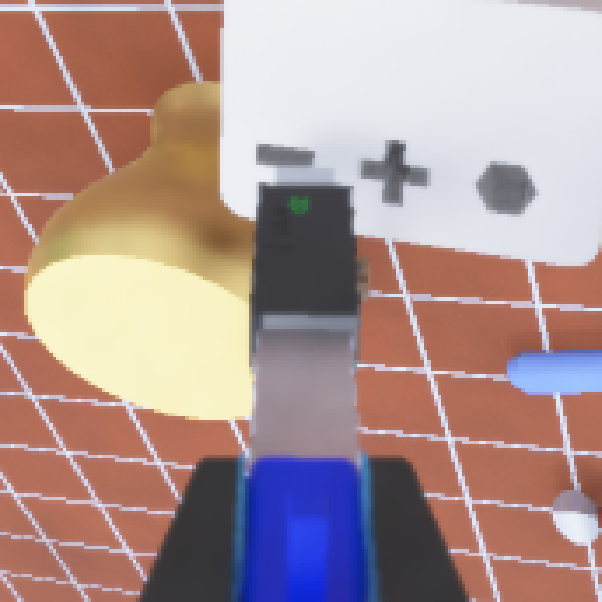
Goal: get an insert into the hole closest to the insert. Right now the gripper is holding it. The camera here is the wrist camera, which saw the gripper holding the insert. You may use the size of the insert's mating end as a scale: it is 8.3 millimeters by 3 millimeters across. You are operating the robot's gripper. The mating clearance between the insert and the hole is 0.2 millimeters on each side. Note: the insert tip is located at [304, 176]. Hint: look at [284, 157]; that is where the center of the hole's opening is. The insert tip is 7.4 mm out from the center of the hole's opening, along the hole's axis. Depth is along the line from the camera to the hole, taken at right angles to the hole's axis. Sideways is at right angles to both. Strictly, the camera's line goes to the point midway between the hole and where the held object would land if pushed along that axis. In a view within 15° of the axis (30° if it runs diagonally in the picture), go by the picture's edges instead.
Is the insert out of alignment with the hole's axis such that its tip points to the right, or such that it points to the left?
Left

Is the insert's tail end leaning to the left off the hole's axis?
No

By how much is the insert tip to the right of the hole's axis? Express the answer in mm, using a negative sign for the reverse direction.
3.7

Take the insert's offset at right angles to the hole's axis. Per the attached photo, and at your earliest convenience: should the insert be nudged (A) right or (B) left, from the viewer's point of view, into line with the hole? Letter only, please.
B
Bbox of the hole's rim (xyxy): [255, 142, 314, 172]
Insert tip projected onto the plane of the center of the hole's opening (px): [316, 154]

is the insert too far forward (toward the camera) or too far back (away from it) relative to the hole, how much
too far forward, 3.2 mm

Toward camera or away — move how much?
3.2 mm away from the camera.
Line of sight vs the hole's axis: 29.2°
